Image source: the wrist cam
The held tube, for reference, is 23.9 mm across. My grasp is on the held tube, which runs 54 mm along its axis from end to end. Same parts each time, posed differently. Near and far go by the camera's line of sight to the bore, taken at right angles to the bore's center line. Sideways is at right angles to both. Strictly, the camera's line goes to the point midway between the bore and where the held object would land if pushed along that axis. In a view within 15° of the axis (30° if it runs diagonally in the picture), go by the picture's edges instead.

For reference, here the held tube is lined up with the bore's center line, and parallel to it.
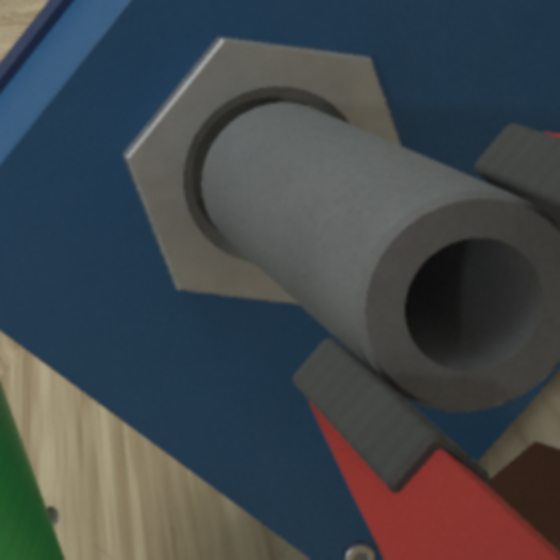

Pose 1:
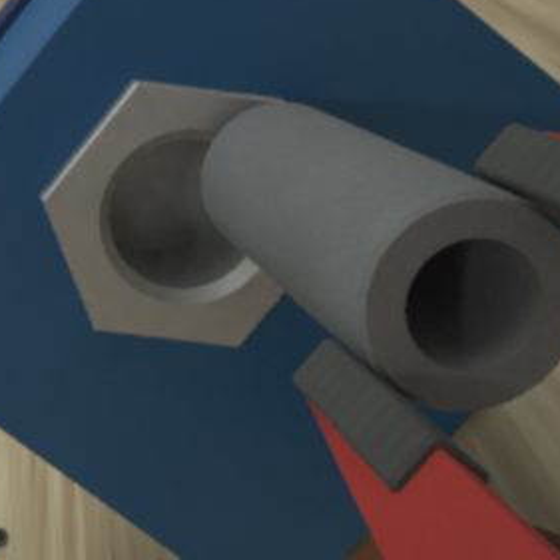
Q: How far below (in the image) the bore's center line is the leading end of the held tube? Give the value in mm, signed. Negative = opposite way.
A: -6.7
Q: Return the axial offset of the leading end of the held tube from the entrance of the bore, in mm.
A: 2.6 mm

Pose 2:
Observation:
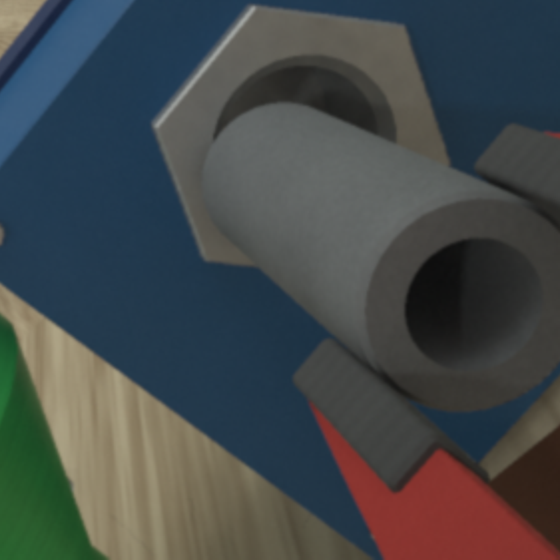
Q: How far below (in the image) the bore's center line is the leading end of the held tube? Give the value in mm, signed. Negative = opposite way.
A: 5.1
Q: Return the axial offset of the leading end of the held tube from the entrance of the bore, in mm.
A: 0.7 mm

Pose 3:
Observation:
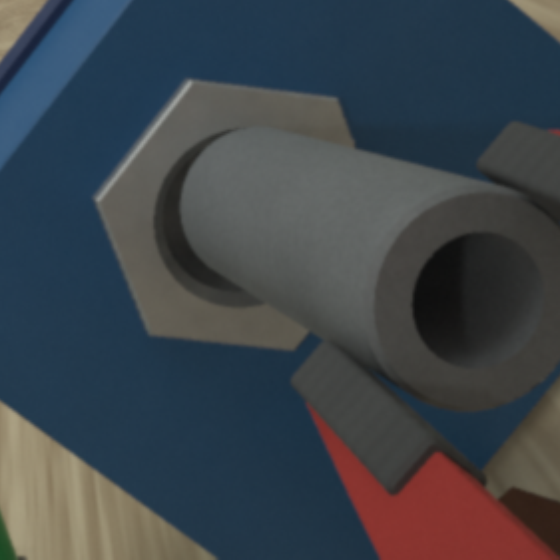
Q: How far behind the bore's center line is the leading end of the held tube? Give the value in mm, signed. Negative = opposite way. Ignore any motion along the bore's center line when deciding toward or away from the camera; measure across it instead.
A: 0.1
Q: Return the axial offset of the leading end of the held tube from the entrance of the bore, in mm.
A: 0.8 mm

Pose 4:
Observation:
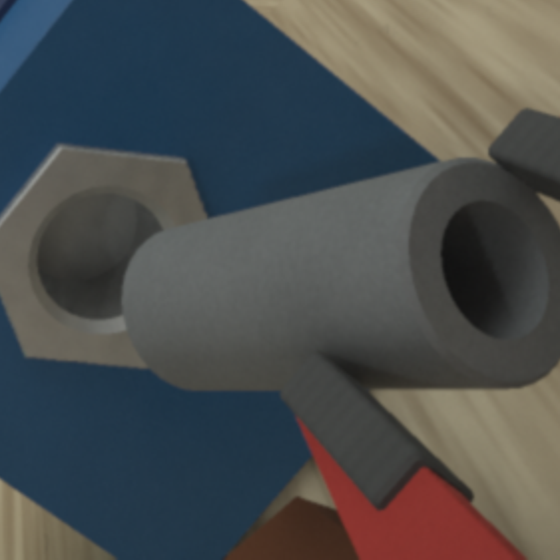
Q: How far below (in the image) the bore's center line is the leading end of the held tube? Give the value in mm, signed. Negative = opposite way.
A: -5.3
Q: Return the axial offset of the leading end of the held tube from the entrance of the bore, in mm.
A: 34.4 mm

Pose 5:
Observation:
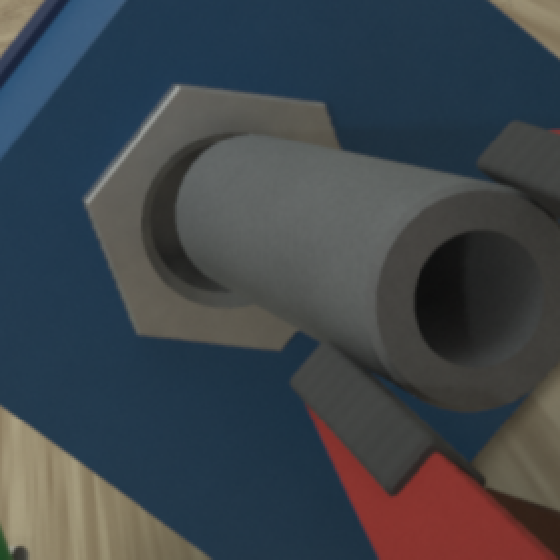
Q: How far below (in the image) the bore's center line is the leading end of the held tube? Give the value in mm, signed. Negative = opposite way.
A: -2.3
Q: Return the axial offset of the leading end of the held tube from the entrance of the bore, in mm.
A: 3.5 mm

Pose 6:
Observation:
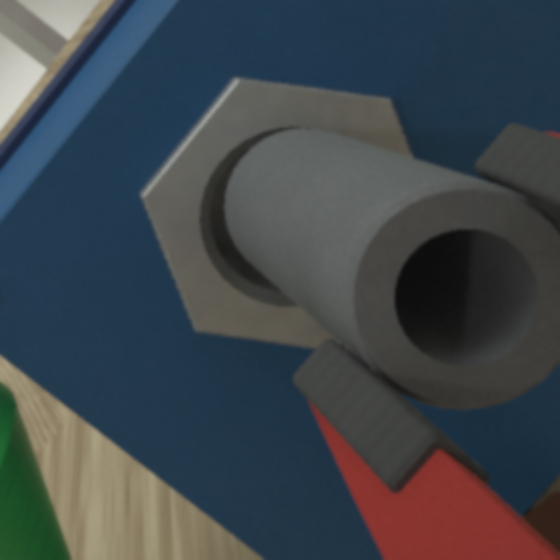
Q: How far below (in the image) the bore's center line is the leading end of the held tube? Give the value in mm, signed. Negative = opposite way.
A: -2.0
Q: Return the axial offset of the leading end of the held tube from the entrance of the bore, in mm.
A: 1.0 mm
